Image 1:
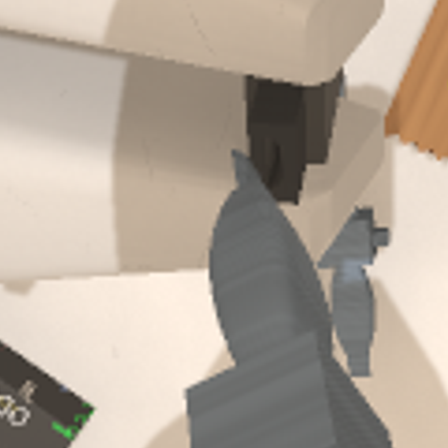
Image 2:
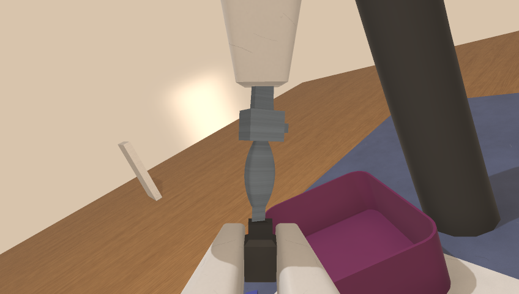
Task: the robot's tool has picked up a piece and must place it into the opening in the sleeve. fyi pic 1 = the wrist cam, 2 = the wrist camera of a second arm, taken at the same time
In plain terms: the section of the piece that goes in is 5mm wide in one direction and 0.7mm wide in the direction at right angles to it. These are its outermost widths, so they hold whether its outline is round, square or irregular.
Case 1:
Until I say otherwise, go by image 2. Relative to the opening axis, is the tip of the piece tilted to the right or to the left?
Left
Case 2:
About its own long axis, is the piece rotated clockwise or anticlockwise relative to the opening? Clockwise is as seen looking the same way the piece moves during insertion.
Anticlockwise
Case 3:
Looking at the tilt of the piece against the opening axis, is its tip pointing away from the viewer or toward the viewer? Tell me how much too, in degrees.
Toward, 14.7 degrees
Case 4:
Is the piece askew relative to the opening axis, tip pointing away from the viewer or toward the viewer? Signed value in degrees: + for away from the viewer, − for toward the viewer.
-14.7
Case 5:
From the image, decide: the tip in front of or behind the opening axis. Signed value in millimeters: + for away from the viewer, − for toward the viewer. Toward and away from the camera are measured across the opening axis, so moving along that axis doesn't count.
-1.9
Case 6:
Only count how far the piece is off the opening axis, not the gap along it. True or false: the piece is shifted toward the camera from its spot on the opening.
True
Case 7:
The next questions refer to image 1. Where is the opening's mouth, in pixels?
(273, 164)
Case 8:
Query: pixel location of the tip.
(248, 166)
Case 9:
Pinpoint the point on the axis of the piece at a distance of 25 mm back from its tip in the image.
(285, 387)
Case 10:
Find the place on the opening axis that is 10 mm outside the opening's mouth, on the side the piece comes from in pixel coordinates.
(255, 241)
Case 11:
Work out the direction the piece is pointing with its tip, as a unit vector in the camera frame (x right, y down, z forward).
[-0.16, -0.56, 0.82]
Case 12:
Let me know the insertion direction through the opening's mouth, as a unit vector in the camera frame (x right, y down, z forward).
[0.10, -0.53, 0.84]
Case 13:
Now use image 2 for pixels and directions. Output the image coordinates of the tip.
(258, 220)
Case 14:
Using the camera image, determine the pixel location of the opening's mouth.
(260, 221)
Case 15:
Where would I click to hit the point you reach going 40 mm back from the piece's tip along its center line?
(262, 103)
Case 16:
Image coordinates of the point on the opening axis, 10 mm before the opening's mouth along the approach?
(260, 195)
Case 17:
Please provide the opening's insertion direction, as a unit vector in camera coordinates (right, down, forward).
[0.00, 0.96, 0.27]
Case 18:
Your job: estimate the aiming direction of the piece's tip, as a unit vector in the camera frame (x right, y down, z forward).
[-0.03, 1.00, 0.01]
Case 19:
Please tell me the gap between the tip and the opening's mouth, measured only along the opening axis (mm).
1.4 mm
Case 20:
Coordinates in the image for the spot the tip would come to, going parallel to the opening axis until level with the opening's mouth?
(258, 224)
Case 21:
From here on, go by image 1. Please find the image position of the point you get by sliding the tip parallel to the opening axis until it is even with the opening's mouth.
(251, 155)
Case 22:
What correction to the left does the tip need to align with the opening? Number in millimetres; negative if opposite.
-2.0
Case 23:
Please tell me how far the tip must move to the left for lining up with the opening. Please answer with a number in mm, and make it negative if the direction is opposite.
-2.0
